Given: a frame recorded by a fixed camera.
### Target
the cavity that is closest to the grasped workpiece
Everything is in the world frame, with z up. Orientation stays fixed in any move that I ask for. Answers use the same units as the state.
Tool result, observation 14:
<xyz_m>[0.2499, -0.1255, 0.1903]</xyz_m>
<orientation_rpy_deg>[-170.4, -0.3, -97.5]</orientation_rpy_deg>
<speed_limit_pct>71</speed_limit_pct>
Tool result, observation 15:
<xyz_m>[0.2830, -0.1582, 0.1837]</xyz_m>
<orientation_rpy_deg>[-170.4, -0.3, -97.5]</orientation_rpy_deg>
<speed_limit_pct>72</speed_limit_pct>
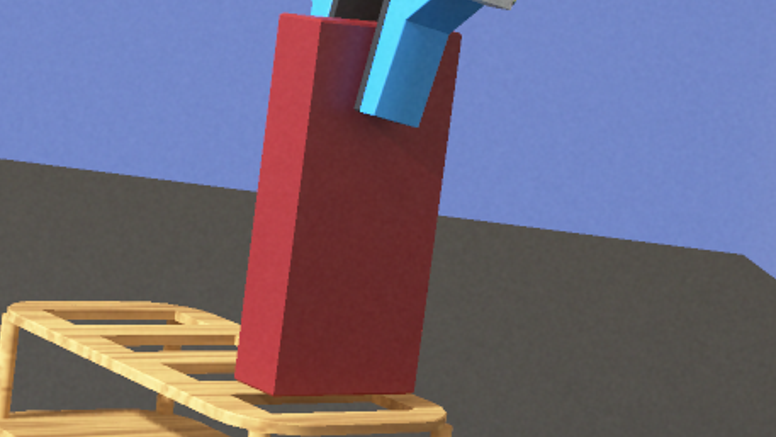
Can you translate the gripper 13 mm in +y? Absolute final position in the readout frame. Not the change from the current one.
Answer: [0.2830, -0.1452, 0.1837]
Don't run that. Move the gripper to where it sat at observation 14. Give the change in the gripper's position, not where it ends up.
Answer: [-0.0331, 0.0327, 0.0066]
